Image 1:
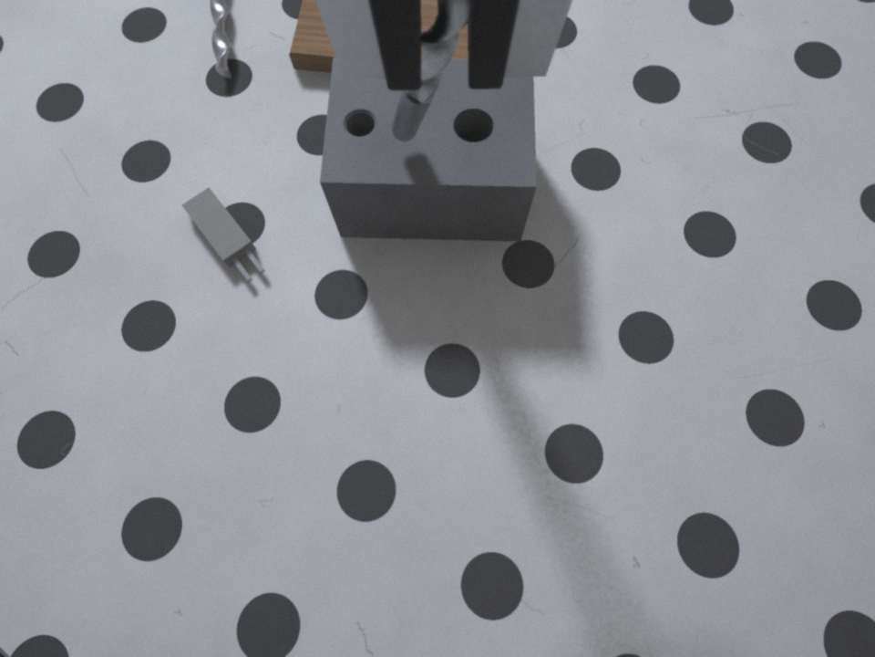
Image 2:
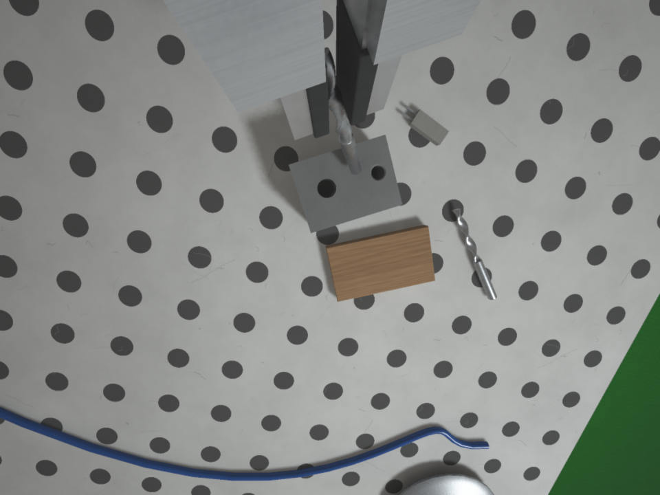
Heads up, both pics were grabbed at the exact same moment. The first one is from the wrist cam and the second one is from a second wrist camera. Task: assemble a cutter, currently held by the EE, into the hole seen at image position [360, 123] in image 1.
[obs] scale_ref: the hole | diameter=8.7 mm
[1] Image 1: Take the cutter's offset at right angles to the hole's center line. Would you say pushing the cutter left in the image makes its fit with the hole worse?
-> No
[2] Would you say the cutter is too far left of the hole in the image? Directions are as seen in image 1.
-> No
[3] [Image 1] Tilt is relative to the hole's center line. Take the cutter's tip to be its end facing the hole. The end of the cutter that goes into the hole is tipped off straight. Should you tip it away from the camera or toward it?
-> toward
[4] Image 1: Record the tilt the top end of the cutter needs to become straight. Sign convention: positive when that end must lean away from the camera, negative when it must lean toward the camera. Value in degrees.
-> 25°
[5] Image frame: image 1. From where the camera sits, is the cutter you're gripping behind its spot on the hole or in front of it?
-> In front
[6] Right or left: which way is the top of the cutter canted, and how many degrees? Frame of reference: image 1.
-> Right, 5 degrees
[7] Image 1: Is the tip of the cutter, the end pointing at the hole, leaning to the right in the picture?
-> No
